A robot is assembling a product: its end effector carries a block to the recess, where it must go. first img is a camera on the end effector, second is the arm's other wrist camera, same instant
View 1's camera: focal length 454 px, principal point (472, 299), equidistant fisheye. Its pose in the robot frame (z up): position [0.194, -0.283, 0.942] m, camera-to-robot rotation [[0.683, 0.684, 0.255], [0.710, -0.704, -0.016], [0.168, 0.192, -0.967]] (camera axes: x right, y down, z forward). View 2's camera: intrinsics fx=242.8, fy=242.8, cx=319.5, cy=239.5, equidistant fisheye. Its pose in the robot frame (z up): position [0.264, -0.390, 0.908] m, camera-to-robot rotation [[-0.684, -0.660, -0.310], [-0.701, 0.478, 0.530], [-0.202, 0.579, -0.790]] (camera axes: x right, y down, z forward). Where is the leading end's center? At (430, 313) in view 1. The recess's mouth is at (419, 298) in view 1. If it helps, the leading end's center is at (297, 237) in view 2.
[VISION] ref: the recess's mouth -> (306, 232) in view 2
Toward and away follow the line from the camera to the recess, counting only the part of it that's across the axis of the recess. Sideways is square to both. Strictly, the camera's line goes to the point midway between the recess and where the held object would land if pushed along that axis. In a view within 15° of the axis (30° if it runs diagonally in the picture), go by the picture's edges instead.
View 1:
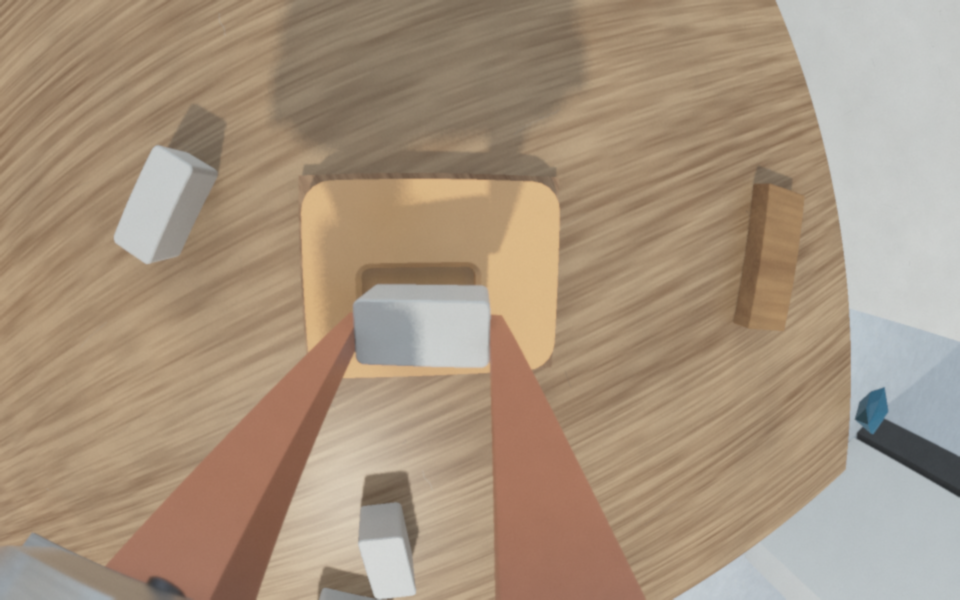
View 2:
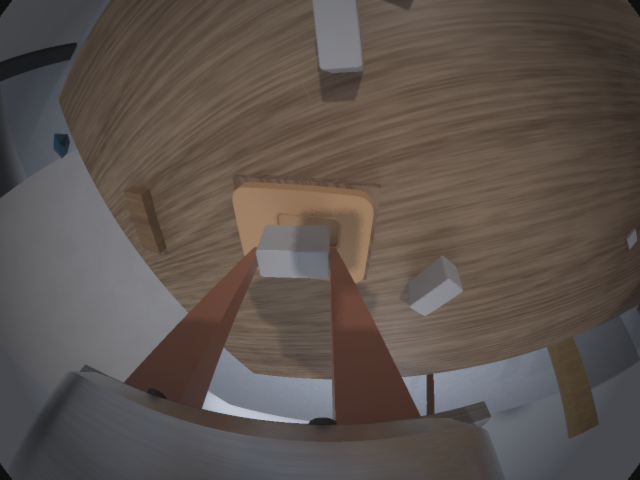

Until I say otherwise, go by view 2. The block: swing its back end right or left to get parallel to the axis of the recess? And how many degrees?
Left, 10°

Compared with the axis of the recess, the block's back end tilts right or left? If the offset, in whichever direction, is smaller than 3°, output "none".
Right
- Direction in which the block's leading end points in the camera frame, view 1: [0.02, -0.20, 0.98]
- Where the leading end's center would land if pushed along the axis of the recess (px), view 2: (301, 227)
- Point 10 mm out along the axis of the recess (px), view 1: (420, 304)

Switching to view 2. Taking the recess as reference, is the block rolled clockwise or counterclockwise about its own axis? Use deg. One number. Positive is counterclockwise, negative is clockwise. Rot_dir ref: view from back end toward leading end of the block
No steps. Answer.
0

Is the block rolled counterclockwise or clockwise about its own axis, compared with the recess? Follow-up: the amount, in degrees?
0°
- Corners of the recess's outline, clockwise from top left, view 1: (360, 269), (476, 267), (475, 326), (362, 329)
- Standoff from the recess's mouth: 0.012 m
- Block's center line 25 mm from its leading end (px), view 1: (421, 333)

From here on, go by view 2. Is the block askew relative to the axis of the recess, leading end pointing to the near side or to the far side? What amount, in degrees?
Far side, 5°

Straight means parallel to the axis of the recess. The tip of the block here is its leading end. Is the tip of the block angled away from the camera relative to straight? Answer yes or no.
yes
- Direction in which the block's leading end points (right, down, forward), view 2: [0.02, -0.58, 0.81]
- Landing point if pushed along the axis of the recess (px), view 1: (427, 306)

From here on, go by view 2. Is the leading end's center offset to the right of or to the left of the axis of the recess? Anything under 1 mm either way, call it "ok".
Left

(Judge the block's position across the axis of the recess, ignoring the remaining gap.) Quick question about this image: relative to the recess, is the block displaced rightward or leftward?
It's displaced leftward.

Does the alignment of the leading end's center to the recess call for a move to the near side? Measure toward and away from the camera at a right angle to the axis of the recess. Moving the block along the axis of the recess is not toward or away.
No

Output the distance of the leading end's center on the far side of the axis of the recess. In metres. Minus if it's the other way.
-0.002
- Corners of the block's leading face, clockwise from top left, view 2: (265, 225), (328, 225), (327, 250), (269, 249)
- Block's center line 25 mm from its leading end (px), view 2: (293, 263)

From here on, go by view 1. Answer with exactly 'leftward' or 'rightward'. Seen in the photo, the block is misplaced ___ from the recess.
rightward

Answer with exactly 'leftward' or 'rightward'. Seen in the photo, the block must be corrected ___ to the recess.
leftward

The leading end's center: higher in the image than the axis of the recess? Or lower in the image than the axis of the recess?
Lower

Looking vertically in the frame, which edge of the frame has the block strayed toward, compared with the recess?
The bottom edge
